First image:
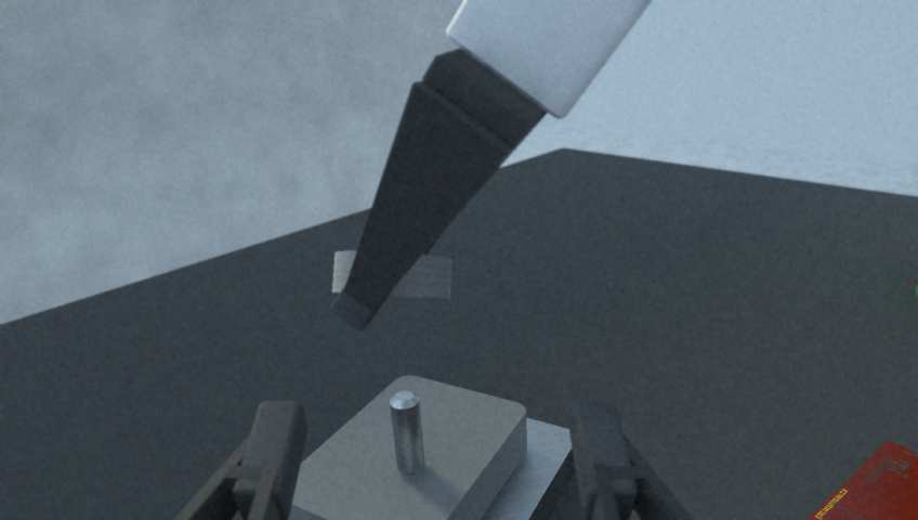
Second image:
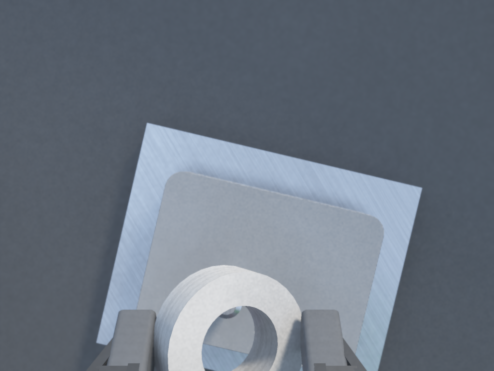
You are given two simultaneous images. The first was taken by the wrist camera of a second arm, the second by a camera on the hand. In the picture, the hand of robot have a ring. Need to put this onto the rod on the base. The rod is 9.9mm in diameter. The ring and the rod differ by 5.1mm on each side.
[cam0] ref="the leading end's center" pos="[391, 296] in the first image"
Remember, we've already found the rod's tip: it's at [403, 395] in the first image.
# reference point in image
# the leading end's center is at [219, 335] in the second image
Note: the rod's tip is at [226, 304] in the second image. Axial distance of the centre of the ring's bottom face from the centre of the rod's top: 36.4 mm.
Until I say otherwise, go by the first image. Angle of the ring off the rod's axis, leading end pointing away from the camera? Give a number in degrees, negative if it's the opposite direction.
-25
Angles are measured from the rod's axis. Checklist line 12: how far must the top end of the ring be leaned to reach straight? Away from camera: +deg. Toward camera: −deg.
-25°
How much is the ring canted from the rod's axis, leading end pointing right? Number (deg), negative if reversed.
-9
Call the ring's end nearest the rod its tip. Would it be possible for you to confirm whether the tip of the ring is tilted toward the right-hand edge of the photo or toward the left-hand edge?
It is tilted toward the left-hand edge.
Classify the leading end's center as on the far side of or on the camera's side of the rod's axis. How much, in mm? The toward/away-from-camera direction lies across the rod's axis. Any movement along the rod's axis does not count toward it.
0.2 mm to the camera's side
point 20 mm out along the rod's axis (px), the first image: [398, 342]
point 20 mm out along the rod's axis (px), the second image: [223, 321]
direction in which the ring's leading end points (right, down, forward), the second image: [-0.45, 0.00, 0.90]
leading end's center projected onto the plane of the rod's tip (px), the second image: [225, 303]
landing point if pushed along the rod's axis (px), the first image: [402, 396]
